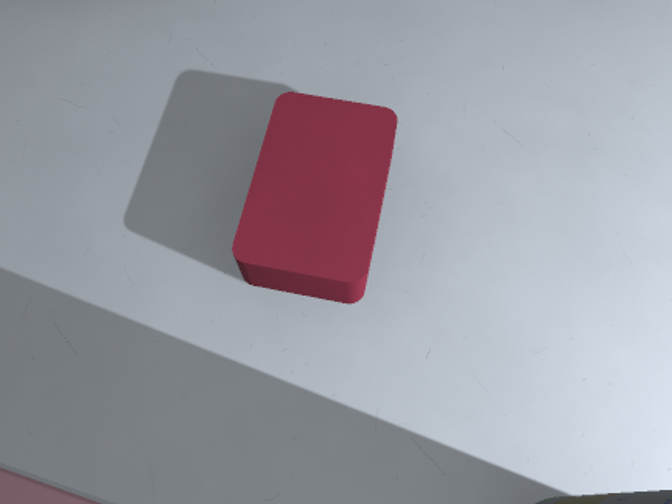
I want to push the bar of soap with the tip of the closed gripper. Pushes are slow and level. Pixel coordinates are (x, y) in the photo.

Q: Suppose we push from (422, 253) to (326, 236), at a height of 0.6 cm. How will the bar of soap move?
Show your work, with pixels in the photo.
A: In the photo, it goes mostly left.
The center of mass is at (319, 195). Projected to the push's height, it's at (319, 203).
The push's line passes below the center of mass.
Pushing left, below the center of mass, turns it clockwise.
Answer: It slides, and turns clockwise by about 15° (seen from above).
